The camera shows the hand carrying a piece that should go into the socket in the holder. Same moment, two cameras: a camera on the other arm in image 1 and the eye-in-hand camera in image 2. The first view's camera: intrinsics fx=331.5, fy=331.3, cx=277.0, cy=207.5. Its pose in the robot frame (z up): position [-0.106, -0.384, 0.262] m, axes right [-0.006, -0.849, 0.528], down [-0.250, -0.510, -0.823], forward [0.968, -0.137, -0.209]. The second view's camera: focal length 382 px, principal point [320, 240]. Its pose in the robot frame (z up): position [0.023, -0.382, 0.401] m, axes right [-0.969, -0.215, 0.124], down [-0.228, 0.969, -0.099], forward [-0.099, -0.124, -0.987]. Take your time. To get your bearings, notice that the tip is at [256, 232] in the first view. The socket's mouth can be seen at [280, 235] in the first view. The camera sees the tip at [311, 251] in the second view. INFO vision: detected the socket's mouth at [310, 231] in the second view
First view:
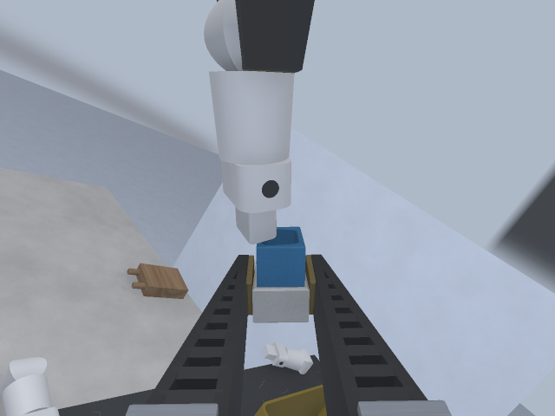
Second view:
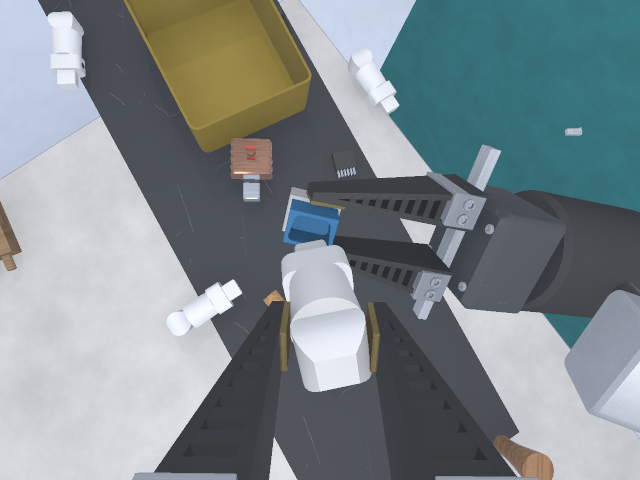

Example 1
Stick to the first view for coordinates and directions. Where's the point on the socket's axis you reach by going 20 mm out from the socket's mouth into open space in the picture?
[280, 182]
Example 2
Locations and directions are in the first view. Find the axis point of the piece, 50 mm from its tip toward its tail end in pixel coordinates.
[252, 85]
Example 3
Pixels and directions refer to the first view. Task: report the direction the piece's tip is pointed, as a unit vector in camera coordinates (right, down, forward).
[0.00, 0.92, 0.38]
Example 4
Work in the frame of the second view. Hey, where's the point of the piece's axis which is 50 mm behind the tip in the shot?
[326, 320]
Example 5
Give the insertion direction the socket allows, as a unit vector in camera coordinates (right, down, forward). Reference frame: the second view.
[0.01, -0.43, 0.90]
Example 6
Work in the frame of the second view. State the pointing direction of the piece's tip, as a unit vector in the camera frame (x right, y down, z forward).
[-0.12, -0.46, 0.88]
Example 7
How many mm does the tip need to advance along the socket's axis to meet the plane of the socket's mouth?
2.2 mm
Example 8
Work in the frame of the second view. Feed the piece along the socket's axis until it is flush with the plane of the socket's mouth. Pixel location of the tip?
[311, 249]
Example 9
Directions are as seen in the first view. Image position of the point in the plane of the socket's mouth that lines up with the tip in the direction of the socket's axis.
[256, 238]
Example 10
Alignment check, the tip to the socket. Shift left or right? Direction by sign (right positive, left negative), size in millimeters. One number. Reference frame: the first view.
8.7
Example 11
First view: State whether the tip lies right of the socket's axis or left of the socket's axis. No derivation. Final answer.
left
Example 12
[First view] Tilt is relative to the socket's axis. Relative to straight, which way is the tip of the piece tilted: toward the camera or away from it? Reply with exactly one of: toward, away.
away
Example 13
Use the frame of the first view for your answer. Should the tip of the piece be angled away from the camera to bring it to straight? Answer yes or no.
no
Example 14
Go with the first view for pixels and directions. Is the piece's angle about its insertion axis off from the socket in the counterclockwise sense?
Yes.
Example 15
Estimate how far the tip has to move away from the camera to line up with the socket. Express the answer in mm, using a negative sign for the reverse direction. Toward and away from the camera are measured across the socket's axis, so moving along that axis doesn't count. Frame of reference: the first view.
2.4
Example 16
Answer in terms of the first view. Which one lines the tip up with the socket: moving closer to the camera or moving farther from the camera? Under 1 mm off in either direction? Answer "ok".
farther
